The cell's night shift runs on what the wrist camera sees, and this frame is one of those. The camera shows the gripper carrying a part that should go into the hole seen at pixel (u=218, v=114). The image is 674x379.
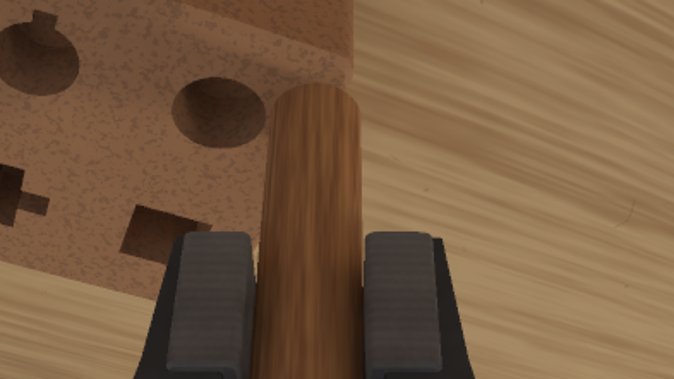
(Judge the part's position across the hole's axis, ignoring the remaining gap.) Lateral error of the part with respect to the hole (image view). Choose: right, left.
Right
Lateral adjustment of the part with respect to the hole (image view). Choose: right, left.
Left
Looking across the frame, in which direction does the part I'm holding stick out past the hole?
To the right.
